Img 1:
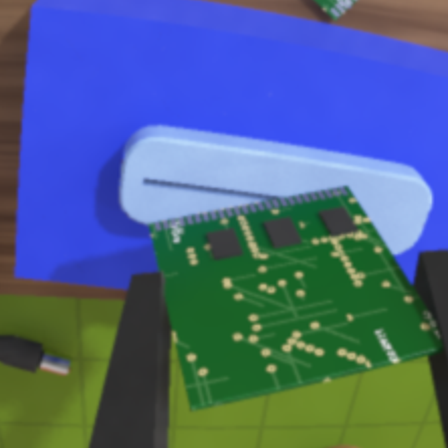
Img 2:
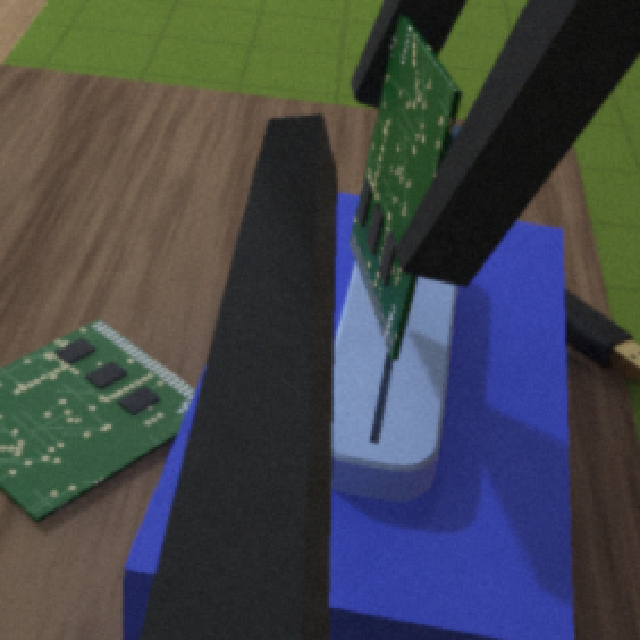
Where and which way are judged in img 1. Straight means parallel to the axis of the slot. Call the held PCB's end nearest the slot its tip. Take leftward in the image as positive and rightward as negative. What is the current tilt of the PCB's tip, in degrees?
6°

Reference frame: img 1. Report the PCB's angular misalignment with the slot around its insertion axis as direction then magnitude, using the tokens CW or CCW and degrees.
CCW 17

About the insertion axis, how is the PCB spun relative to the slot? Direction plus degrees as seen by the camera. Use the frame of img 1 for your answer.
CCW 17°

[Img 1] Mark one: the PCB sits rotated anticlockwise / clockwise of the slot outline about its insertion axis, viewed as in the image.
anticlockwise

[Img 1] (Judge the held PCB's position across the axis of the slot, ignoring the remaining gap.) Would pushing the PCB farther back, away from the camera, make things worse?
No

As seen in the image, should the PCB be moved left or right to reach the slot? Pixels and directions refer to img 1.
Left

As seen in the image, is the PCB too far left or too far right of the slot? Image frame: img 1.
Too far right

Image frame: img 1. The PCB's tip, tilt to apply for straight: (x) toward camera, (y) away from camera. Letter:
y

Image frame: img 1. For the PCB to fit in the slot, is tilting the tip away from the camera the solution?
Yes
